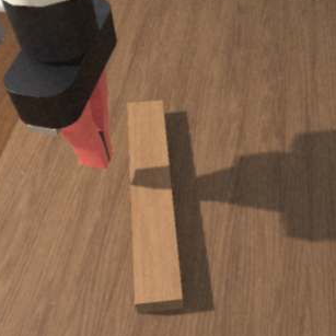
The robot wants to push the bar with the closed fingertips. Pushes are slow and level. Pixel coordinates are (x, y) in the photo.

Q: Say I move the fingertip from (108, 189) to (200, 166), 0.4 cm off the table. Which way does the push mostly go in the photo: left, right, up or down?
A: right

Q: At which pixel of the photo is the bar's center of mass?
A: (151, 192)

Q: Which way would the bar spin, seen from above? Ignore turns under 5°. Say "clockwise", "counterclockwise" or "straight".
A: clockwise
